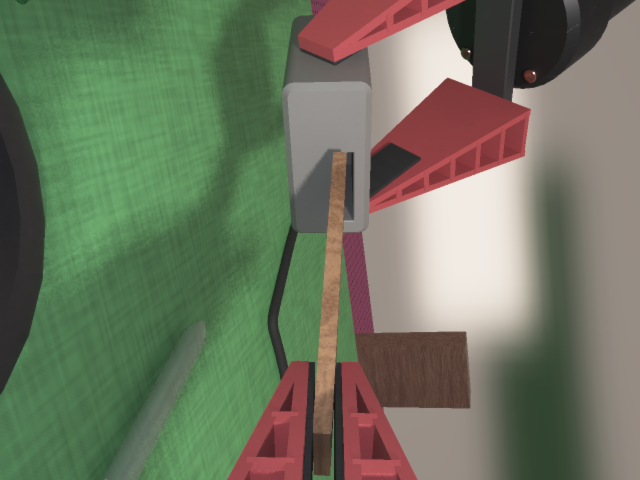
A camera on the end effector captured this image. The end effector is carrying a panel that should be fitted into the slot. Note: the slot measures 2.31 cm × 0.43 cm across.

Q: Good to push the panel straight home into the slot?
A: No. Swing the panel's rear end 3° right and 10° towards the camera, pivoting on its tip. Roll it 2° counterclockwise, as seen from its rear end. Shift the panel 1.8 mm right and 3.7 mm away from the camera. Then slide it straight in.
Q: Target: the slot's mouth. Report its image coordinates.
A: (345, 188)
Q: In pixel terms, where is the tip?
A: (339, 182)
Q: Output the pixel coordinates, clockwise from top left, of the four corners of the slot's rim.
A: (337, 153), (353, 153), (353, 221), (338, 221)
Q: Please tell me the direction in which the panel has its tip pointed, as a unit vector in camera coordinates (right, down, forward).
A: [0.06, -0.77, 0.64]
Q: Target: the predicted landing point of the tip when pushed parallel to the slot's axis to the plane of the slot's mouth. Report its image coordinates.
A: (339, 177)
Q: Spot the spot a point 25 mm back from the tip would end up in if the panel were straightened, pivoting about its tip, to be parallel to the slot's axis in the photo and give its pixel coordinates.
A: (339, 241)
